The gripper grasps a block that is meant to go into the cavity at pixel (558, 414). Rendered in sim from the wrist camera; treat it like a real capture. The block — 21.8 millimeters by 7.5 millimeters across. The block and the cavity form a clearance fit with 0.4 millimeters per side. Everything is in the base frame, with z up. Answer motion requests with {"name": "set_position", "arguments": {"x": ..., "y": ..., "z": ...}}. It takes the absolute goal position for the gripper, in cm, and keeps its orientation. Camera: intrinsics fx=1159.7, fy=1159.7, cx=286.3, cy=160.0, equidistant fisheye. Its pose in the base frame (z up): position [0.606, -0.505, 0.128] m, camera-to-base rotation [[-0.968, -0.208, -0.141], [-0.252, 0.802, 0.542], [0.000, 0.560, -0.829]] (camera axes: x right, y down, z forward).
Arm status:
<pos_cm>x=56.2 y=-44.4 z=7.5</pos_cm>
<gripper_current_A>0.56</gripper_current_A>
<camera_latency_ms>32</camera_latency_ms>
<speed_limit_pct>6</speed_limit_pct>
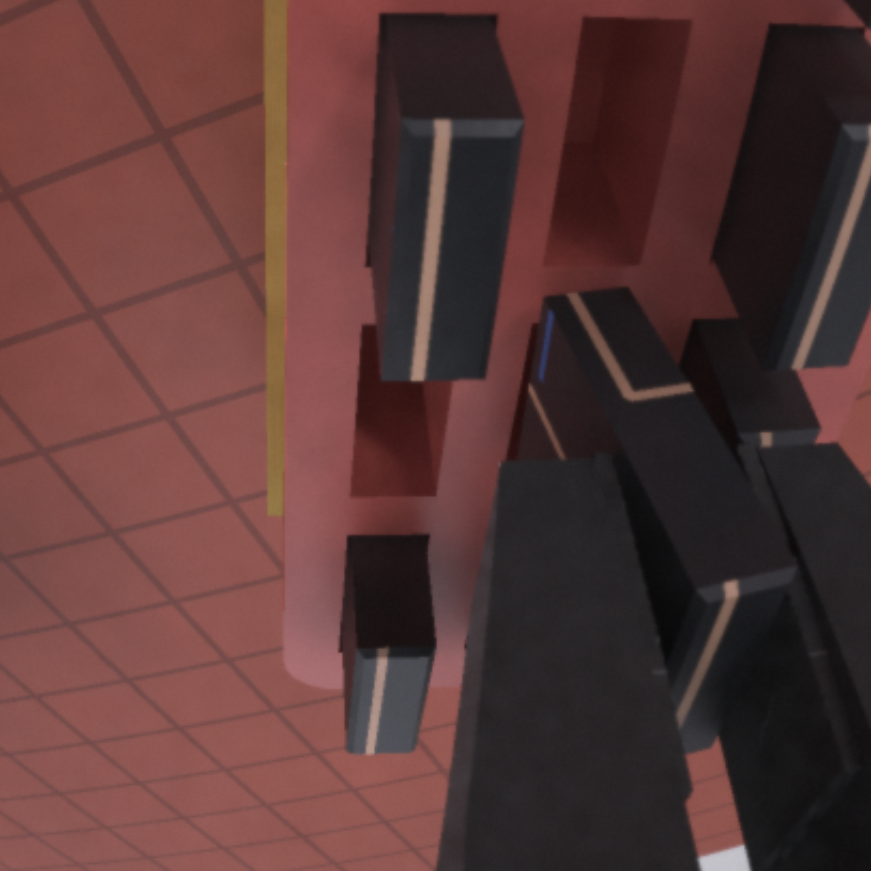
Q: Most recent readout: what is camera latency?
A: 32 ms
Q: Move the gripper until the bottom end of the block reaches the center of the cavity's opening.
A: {"name": "set_position", "arguments": {"x": 56.0, "y": -43.9, "z": 7.4}}
